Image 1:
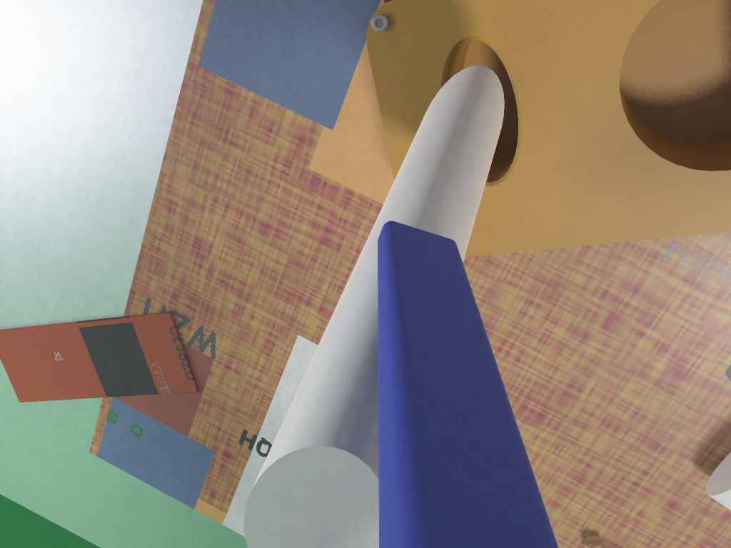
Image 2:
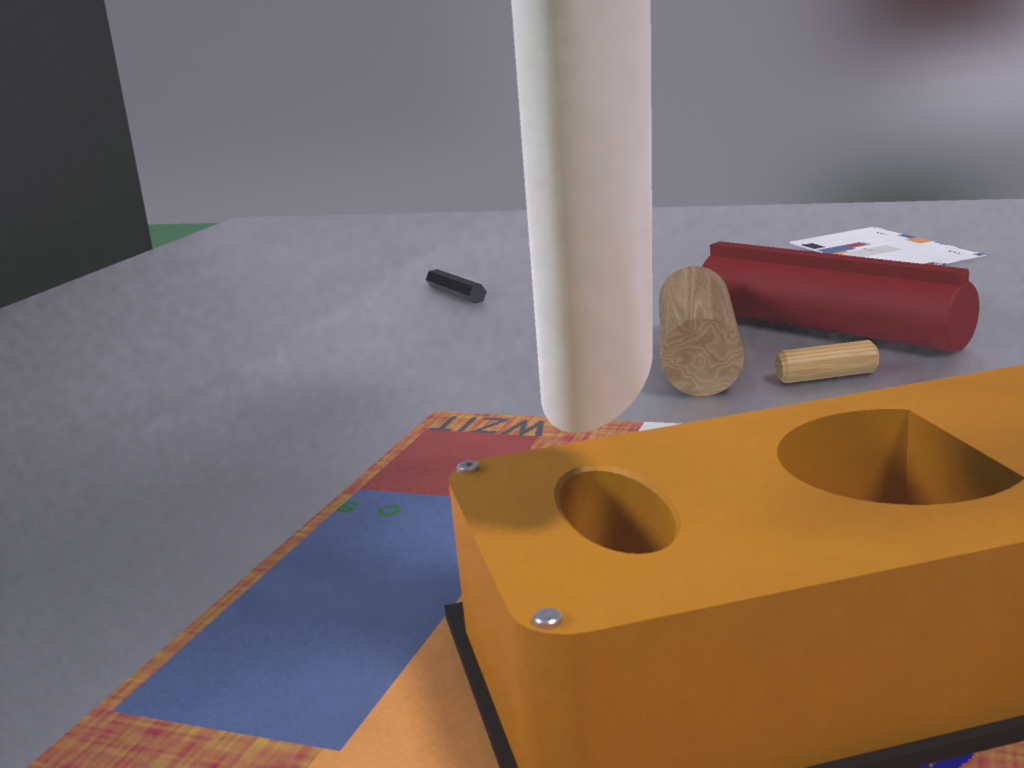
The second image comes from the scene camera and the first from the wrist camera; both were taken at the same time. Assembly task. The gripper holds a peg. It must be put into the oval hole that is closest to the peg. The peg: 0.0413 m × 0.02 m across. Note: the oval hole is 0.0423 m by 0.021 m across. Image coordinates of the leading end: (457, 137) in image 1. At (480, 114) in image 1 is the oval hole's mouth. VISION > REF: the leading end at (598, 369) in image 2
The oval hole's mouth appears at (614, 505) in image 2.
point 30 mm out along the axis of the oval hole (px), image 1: (463, 136)
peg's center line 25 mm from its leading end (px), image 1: (438, 188)
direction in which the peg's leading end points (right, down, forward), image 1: [0.27, -0.62, 0.74]
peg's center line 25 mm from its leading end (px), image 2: (593, 257)
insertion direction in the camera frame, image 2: [0.09, 0.94, 0.33]
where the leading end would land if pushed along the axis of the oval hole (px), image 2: (607, 506)
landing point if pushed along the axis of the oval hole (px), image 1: (475, 114)

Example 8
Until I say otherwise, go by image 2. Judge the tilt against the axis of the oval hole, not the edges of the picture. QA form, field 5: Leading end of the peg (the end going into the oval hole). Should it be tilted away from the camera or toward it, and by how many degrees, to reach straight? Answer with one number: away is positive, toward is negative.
-15°

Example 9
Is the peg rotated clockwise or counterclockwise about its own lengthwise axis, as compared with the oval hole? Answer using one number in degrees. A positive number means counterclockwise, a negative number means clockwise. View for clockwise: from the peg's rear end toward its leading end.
-32

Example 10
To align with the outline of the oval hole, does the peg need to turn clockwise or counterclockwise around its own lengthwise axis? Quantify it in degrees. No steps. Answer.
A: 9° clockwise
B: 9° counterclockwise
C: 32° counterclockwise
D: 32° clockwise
C

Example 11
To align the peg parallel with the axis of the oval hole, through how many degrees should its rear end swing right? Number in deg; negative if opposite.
-1

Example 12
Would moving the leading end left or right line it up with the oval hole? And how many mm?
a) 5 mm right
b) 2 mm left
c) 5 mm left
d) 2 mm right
d

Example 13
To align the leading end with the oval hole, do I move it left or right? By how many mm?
2 mm right
